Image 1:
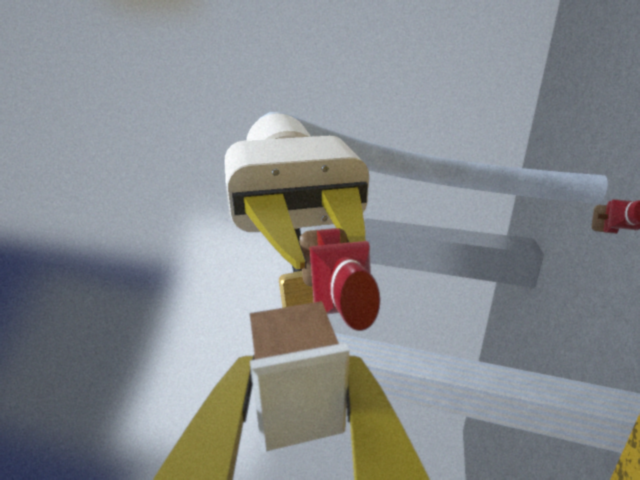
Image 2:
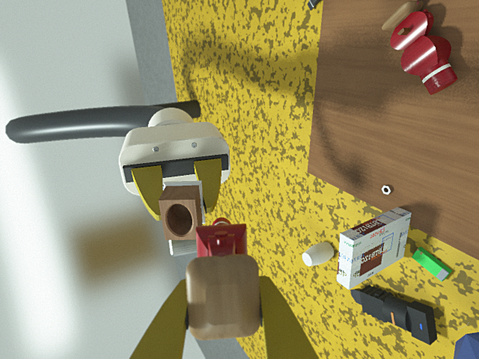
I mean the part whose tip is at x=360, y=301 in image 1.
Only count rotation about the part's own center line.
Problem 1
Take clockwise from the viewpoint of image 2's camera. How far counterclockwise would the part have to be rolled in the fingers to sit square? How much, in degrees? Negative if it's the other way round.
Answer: 0
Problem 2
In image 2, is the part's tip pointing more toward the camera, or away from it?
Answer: away
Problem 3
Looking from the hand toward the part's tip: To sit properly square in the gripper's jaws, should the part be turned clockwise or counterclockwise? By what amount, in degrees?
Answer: 0°
